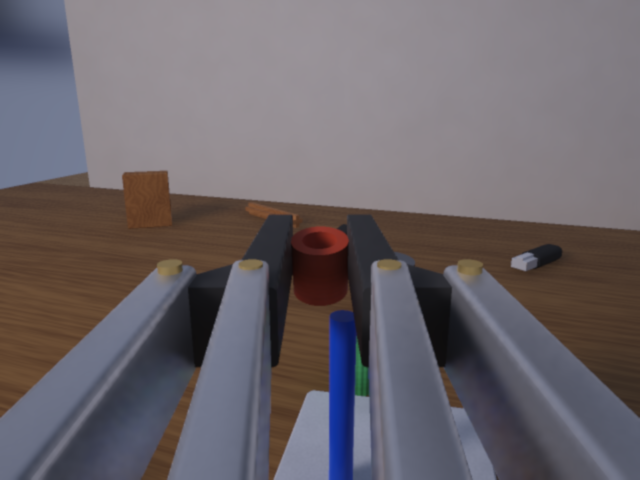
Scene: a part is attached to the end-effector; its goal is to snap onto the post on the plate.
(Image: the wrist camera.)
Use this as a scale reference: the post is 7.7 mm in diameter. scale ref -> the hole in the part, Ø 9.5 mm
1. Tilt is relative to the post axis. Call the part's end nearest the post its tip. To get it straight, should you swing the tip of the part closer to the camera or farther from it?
closer
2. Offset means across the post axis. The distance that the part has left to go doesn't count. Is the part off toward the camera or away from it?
away
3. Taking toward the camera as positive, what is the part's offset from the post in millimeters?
-4 mm
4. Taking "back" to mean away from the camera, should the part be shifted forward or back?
forward
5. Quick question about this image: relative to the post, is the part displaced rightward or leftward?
It's displaced leftward.
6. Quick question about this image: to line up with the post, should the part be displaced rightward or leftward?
It should be displaced rightward.
